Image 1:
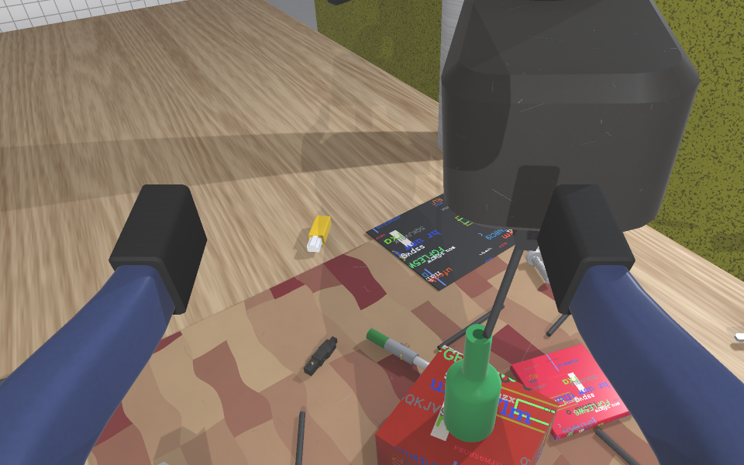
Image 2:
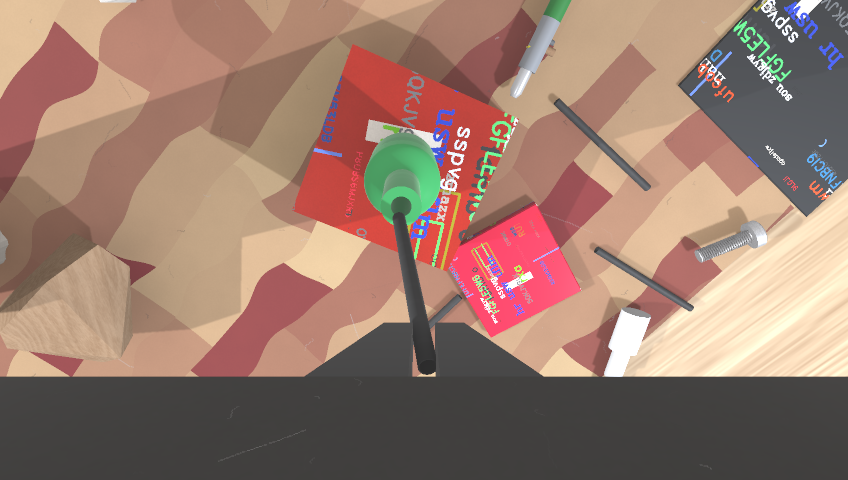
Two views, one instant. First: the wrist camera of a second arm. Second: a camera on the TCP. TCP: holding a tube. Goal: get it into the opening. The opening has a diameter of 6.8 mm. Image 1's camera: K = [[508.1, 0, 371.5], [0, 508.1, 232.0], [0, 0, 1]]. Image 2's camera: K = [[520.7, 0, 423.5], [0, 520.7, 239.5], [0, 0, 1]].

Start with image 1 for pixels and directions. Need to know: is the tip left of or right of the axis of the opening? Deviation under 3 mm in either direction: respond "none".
Right
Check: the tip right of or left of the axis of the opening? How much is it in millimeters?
3.8 mm right
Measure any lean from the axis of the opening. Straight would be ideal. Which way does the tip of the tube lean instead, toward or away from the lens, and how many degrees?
Toward the lens, 5.9°
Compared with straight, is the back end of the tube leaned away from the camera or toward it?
Away from the camera
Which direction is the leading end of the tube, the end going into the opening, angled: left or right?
left
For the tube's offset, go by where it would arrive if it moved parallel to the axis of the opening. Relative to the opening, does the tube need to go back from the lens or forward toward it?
Back from the lens, 0.7 mm.
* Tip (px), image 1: (486, 335)
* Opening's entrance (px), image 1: (479, 334)
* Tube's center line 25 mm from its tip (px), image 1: (500, 299)
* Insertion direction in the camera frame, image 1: [0.05, 0.78, 0.62]
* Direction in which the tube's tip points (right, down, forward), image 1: [-0.13, 0.81, 0.57]
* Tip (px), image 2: (398, 218)
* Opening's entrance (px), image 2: (401, 206)
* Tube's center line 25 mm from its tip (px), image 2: (406, 254)
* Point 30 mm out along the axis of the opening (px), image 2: (399, 233)
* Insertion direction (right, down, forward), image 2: [-0.03, -0.31, 0.95]
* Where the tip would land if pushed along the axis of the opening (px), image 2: (398, 217)
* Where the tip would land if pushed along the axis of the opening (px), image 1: (486, 336)
